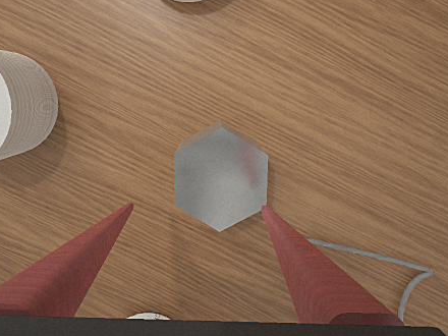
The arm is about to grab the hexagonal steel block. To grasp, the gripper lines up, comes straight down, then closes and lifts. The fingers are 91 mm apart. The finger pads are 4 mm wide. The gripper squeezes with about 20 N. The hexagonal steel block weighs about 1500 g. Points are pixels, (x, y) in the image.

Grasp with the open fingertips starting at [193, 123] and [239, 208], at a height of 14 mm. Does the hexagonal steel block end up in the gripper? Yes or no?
Yes
